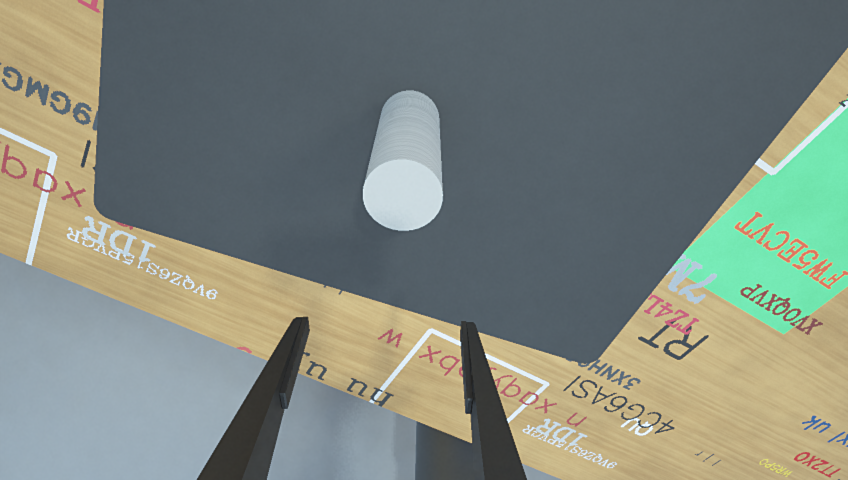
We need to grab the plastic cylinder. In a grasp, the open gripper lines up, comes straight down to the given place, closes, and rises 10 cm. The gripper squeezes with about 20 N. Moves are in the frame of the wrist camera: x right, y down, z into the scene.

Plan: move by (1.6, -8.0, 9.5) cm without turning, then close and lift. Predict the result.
A finger hits the plastic cylinder on the way in.
